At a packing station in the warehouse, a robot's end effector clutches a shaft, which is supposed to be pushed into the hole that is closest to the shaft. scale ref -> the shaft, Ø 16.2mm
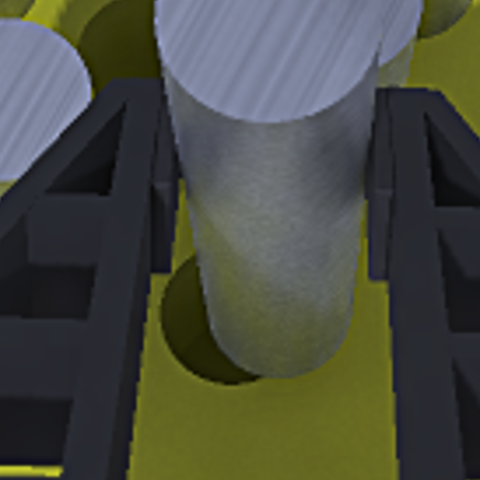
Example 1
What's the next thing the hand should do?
Move the shaft 5 mm to the left. Then guide it straight in.
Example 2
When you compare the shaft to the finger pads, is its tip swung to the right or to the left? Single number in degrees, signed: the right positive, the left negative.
1
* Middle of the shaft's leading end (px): (279, 308)
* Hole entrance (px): (232, 313)
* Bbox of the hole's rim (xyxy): [160, 243, 305, 384]
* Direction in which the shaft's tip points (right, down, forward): [0.01, 0.31, 0.95]
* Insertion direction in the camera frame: [-0.01, 0.30, 0.95]
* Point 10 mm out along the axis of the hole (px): (231, 291)
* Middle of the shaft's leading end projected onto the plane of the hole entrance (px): (279, 315)
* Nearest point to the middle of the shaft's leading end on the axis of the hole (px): (232, 306)
